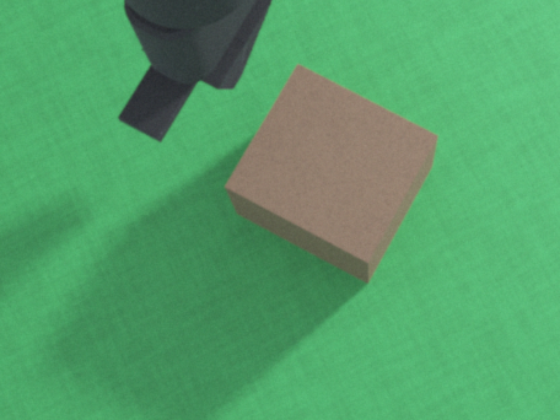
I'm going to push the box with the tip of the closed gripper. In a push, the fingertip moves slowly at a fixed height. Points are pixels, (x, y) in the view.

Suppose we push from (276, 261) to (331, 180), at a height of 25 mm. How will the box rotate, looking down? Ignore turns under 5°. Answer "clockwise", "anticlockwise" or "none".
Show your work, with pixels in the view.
In the view, it goes mostly up.
The center of mass is at (333, 176).
The push's line passes through the center of mass.
Pushing up, through the center of mass, slides it with almost no turn.
Answer: none
